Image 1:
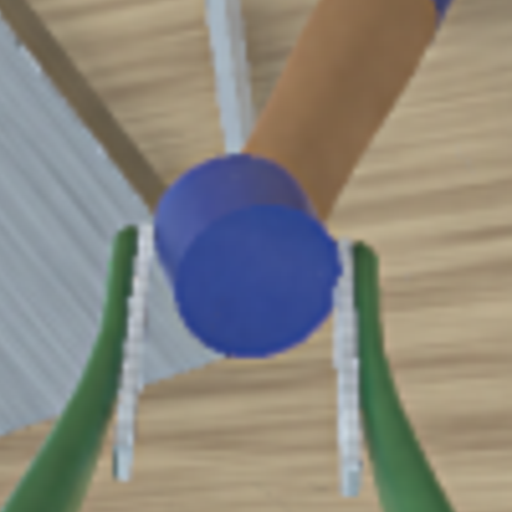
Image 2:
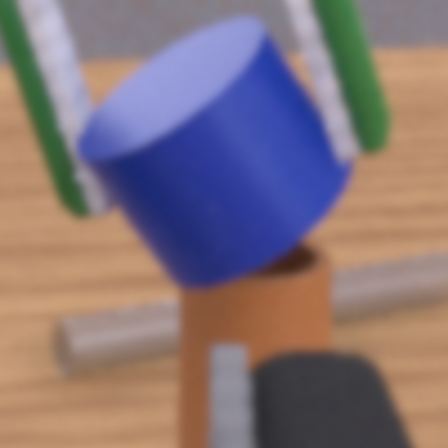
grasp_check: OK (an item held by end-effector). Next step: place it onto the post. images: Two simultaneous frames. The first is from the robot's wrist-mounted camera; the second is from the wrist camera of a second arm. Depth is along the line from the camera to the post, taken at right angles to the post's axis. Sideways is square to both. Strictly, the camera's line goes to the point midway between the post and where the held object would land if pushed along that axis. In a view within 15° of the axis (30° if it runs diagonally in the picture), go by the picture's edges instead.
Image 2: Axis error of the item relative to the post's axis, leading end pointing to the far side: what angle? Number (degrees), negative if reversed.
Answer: 8
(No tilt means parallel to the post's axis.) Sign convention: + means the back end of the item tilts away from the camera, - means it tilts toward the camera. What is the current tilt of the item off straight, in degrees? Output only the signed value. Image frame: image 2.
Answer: -8
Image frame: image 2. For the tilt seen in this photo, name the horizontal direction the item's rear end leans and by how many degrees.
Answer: Left, 34°
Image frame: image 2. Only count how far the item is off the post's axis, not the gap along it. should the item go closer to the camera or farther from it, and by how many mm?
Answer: farther from the camera, 4.8 mm
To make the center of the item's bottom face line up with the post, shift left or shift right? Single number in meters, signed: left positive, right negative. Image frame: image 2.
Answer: 0.0003
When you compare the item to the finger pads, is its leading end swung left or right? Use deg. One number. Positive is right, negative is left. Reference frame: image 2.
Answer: 13
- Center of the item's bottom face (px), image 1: (231, 227)
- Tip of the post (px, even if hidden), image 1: (255, 235)
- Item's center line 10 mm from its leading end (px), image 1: (251, 267)
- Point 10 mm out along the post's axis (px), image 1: (225, 288)
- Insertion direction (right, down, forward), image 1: [0.37, -0.51, 0.77]
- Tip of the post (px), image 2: (255, 255)
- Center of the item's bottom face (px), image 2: (260, 216)
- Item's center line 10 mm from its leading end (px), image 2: (193, 122)
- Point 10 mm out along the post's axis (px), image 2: (257, 142)
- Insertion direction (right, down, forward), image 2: [0.00, 0.98, 0.20]
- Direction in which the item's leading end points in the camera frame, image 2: [0.56, 0.79, 0.25]
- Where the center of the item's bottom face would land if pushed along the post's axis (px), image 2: (259, 275)
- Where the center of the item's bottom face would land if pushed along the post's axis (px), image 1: (246, 201)
